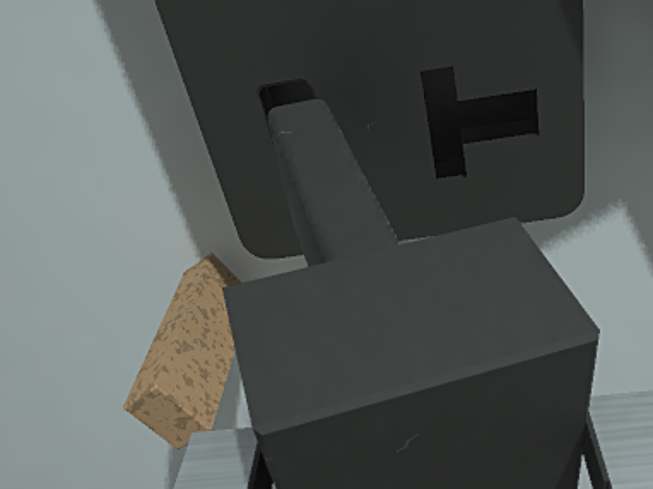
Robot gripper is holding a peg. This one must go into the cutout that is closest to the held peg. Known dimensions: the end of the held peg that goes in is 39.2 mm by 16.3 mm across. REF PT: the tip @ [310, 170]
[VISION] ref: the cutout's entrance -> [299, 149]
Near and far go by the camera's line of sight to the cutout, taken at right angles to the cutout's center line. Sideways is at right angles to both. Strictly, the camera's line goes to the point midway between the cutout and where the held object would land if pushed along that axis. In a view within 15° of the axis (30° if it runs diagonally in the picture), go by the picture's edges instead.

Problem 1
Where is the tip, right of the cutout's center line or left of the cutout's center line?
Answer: Right
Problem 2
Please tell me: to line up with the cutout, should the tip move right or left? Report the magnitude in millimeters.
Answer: 4 mm left
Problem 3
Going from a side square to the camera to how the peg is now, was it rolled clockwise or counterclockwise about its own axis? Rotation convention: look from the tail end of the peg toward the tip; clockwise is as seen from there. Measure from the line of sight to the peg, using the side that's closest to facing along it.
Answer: Clockwise
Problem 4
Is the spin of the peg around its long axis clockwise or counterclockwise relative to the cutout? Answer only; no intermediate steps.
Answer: Clockwise
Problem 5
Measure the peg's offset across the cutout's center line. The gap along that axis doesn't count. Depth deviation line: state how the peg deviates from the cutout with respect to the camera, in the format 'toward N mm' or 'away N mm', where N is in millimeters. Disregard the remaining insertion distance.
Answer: toward 8 mm
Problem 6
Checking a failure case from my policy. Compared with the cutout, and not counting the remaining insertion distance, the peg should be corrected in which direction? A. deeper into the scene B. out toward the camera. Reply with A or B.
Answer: A
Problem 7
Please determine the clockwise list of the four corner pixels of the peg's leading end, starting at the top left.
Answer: [268, 110], [323, 99], [345, 222], [298, 233]
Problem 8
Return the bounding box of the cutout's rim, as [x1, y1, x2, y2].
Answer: [255, 80, 339, 209]
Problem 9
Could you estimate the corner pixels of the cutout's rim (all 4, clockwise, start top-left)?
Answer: [255, 89], [309, 80], [339, 202], [291, 209]
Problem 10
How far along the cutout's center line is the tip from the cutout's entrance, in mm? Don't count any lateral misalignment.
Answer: 33 mm
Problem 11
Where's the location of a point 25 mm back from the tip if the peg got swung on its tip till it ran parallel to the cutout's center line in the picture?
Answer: [300, 208]
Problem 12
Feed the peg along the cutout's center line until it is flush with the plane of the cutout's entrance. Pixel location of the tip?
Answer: [320, 129]
